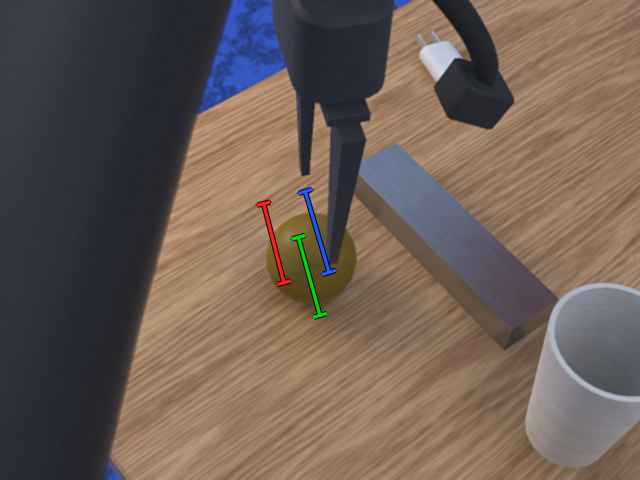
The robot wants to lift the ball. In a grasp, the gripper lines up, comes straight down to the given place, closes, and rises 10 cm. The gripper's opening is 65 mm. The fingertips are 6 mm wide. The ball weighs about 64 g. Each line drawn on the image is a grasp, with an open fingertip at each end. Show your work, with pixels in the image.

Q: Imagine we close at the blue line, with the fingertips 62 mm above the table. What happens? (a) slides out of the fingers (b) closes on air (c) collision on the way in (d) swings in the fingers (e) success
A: Open fingertips: [305, 191] and [329, 272]
Way in: clear.
Between the pads: nothing. They close 3 mm short of it.
Answer: b
